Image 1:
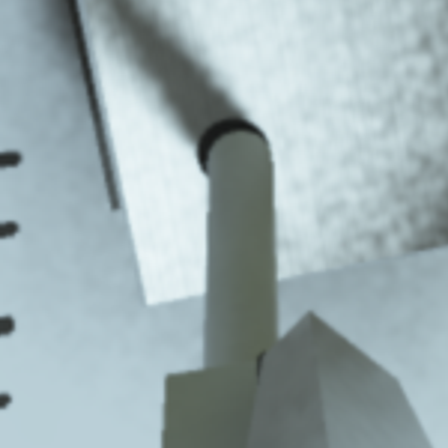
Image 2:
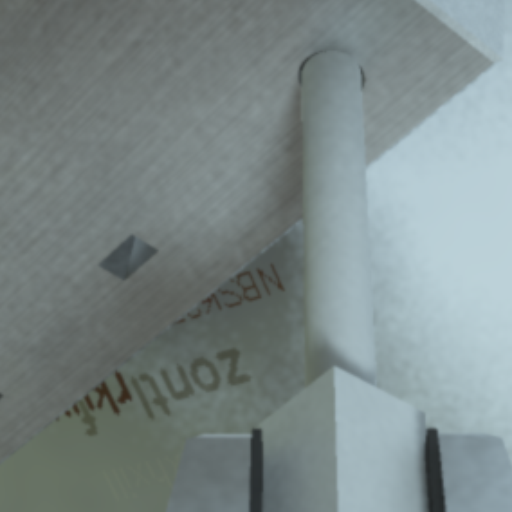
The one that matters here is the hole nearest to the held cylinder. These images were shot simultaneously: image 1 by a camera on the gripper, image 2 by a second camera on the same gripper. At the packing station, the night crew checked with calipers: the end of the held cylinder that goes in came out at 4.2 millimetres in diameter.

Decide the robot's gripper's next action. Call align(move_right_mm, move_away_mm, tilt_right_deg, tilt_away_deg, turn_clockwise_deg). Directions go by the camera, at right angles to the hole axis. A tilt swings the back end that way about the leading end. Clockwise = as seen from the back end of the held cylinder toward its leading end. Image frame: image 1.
align(-0.4, -0.5, 5, -4, 0)
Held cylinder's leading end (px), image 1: (241, 161)
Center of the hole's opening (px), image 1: (233, 153)
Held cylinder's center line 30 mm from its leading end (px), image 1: (241, 415)
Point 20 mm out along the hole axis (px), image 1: (258, 279)
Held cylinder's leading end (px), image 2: (331, 74)
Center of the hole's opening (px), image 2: (331, 78)
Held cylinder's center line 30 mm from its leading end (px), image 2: (341, 411)
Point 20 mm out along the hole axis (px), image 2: (301, 284)
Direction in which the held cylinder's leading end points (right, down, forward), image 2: [-0.04, -0.77, 0.64]
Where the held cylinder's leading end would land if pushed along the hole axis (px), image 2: (332, 71)
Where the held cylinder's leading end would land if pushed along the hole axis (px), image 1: (240, 159)
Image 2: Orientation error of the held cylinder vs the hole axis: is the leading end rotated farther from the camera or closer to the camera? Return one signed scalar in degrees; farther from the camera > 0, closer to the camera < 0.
1
